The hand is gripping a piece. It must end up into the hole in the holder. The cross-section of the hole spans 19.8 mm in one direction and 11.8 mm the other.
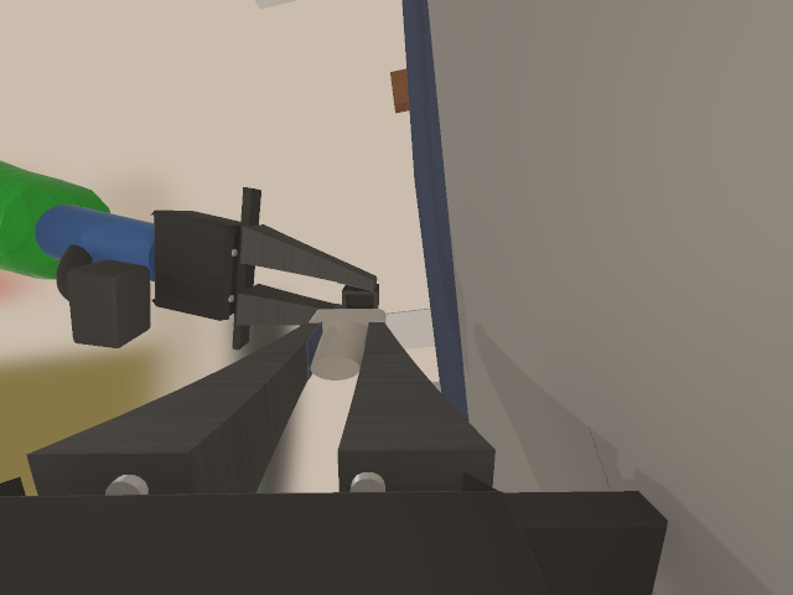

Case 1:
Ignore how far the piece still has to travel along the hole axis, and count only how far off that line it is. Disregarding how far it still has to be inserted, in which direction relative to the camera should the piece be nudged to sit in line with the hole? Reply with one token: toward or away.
away

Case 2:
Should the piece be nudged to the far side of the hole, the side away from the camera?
Yes

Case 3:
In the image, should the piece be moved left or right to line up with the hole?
Right

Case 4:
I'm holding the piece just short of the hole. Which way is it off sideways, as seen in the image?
Left.

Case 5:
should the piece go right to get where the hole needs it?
yes
